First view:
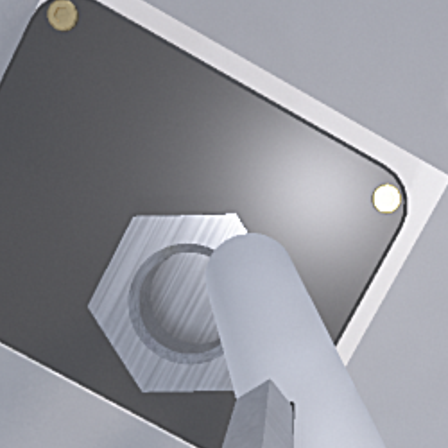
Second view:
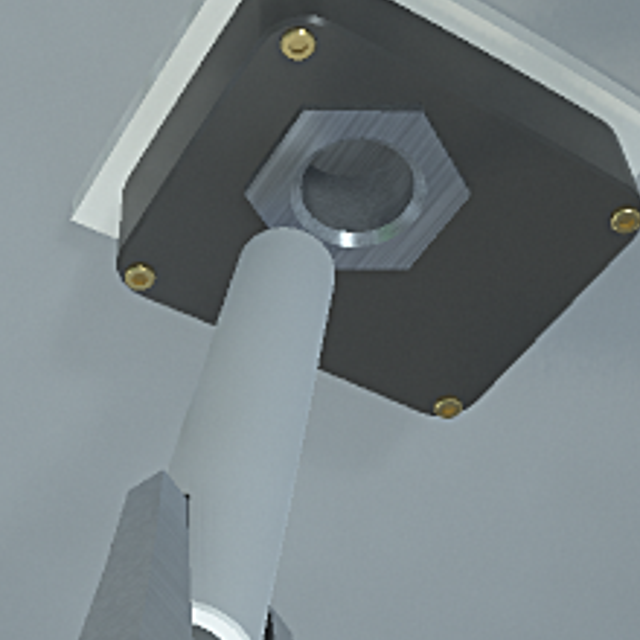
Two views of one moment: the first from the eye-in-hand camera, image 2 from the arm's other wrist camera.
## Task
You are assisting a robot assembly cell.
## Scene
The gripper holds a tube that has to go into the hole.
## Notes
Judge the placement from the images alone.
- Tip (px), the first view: (249, 276)
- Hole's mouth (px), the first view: (188, 304)
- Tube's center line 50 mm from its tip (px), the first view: (288, 376)
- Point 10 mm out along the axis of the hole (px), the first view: (183, 309)
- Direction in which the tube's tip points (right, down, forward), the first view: [-0.16, -0.42, 0.89]
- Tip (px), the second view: (286, 271)
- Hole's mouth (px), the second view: (358, 193)
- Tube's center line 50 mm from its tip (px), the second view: (243, 430)
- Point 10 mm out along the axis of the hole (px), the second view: (363, 228)
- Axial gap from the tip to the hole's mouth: 14.1 mm
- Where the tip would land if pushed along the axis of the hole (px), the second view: (283, 221)
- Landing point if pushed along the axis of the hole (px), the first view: (253, 271)

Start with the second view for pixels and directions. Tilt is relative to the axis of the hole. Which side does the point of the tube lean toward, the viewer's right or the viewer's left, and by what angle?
The viewer's right, 7°

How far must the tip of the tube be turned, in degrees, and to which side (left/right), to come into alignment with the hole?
7 degrees, left

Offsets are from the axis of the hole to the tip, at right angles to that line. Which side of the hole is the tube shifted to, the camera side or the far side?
The far side, 4.5 mm.

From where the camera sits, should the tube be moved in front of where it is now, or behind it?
in front

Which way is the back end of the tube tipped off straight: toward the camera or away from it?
The back end is tipped toward the camera.

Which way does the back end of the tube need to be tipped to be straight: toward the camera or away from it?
The back end needs to be tipped away from the camera.

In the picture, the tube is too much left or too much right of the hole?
Too much left

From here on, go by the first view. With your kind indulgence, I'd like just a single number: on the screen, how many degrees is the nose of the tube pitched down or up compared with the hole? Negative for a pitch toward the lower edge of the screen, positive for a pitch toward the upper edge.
+13°

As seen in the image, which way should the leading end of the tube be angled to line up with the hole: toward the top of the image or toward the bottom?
bottom
